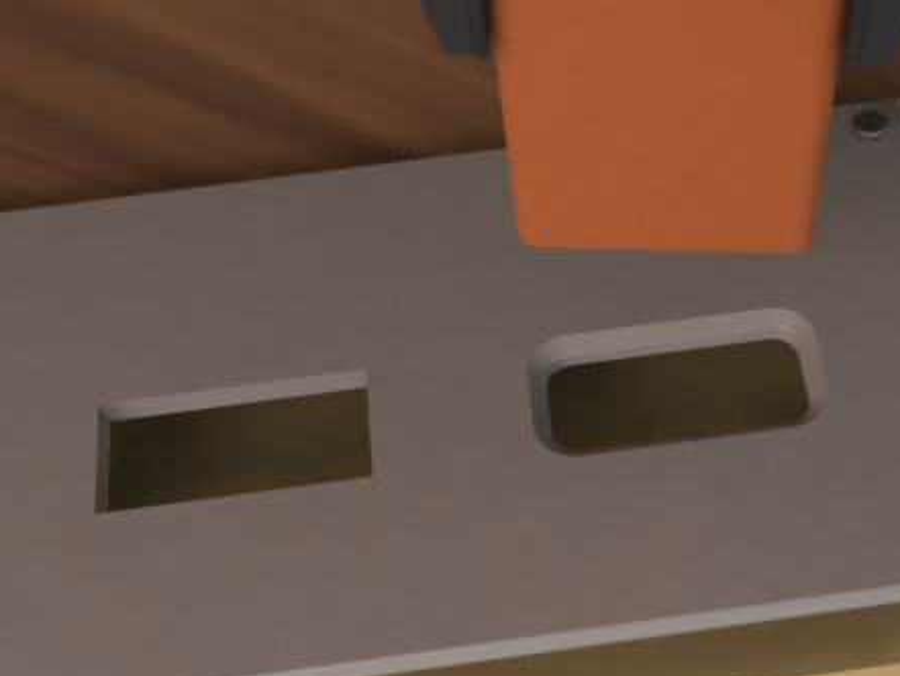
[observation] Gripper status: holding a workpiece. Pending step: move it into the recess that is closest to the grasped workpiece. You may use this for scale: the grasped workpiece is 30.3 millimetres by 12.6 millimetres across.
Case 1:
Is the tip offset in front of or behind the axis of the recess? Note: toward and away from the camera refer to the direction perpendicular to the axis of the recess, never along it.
Behind

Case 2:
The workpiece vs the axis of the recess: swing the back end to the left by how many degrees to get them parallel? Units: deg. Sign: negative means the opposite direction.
+3

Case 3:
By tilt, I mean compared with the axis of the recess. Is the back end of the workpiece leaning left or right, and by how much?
Right, 3°

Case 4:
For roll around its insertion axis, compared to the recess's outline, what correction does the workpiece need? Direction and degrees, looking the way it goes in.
Counterclockwise 8°

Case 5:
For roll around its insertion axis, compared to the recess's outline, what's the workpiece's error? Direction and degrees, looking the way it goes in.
Clockwise 8°
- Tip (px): (666, 208)
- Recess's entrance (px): (676, 380)
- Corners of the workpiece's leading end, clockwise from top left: (527, 163), (804, 171), (809, 253), (521, 246)
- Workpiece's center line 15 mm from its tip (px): (667, 75)
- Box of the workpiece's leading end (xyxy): [521, 163, 809, 253]
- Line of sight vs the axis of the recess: 40°
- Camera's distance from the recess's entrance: 16.0 cm
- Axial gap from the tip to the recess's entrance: 25.0 mm
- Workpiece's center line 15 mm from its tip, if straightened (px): (658, 78)
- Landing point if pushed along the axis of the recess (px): (675, 371)
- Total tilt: 3°
